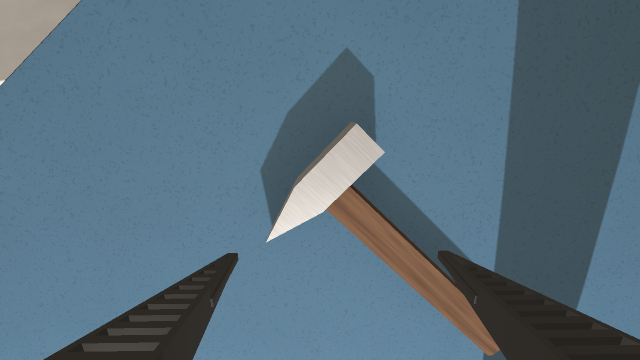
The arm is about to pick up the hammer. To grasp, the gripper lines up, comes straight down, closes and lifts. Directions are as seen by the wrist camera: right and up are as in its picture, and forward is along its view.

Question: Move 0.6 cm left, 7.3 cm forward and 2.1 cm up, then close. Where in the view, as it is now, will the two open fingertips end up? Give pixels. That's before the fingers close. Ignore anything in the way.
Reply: (258, 205) and (389, 203)

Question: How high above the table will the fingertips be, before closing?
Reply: 1.0 cm

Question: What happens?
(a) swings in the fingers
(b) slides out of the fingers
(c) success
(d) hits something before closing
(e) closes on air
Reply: b

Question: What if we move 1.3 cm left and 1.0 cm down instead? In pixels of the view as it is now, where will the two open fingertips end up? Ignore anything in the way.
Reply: (213, 274) and (413, 271)

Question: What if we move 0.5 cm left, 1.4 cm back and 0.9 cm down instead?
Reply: (218, 283) and (440, 281)

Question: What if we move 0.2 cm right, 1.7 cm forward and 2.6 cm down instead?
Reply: (250, 291) and (428, 289)

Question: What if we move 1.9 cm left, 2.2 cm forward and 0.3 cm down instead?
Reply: (219, 250) and (391, 248)
